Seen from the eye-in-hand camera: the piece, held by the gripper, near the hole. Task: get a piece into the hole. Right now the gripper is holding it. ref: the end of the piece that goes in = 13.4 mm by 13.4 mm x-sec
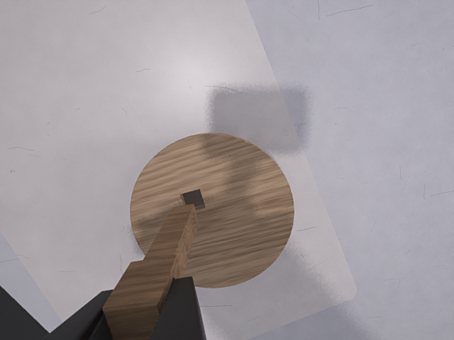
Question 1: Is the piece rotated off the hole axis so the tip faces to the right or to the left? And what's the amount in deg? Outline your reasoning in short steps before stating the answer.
Tip at [185, 215]
50 mm back along its center line: [167, 258]
If it were straight, that would be at [173, 257]
The difference has a component of 5.0 px to the left
At about 2.21 px/mm, that's 5.0 / 2.21 = 2.3 mm
Its back end leans asin(2.3 / 50) = 3° that way, so its tip points to the right
Final answer: right, 3°

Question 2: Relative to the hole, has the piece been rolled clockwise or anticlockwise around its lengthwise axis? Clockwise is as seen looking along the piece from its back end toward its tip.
clockwise

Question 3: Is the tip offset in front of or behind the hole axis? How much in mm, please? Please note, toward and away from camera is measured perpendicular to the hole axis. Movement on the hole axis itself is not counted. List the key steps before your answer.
Tip at [185, 215], hole at [192, 201]
Gap along the axis ≈ 15.8 mm
Pushed straight in, it lands at [188, 206]
Its miss has a component of 6.3 px away from the viewer
Scale that way ≈ 1.41 px/mm
Offset = 6.3 / 1.41 = 4.5 mm
Final answer: behind, 4.5 mm

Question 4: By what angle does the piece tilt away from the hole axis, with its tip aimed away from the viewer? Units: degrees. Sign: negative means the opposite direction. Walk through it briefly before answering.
Tip at [185, 215]
50 mm back along its center line: [167, 258]
If it were straight, that would be at [173, 257]
The difference has a component of 2.5 px away from the viewer
At about 1.98 px/mm, that's 2.5 / 1.98 = 1.3 mm
Its back end leans asin(1.3 / 50) = 1° that way, so its tip points toward the viewer
Final answer: -1

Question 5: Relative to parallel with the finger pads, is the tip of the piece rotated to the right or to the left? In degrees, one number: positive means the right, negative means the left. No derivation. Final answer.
2

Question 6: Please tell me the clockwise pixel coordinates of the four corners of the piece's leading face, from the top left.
[172, 207], [193, 203], [198, 223], [177, 227]

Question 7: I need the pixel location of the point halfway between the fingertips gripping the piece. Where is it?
[151, 298]

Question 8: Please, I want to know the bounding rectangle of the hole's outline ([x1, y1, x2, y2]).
[179, 189, 205, 213]

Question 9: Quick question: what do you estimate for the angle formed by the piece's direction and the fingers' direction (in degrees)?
2°
